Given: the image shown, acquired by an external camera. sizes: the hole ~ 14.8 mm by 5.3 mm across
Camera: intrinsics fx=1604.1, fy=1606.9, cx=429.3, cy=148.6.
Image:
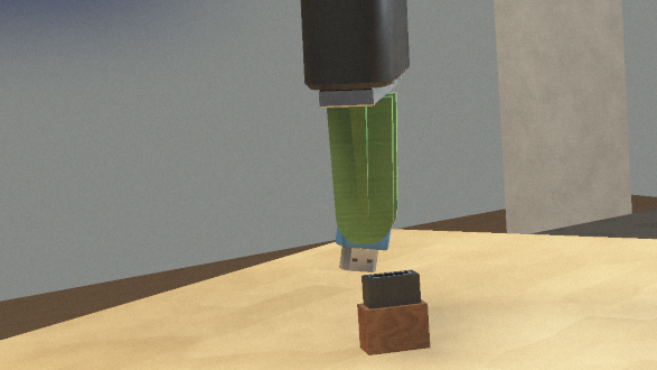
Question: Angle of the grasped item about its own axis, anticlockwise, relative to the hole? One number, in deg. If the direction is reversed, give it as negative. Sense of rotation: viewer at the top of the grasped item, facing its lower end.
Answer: 10
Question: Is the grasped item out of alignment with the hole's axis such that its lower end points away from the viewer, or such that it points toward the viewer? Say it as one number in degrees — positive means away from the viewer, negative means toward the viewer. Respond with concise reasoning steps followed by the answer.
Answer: If it were straight, the grasped item would be seen about 80° from end-on
It's seen about 82° from end-on
Its top leans 82 - 80 = 2° away from the viewer, so its lower end points toward the viewer
=> -2
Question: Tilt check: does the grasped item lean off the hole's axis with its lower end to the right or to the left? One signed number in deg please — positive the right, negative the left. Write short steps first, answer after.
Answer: Lower end at [358, 270]
10 mm back along its center line: [361, 244]
If it were straight, that would be at [356, 244]
The difference has a component of 5.5 px to the right
At about 2.66 px/mm, that's 5.5 / 2.66 = 2.1 mm
Its top leans asin(2.1 / 10) = 12° that way, so its lower end points to the left
=> -12
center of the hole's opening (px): [390, 274]
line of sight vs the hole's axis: 80°
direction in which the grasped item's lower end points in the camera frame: [-0.14, 0.99, 0.07]
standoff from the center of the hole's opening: 1.5 mm
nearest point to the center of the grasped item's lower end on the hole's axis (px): [390, 270]
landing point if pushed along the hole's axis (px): [358, 274]
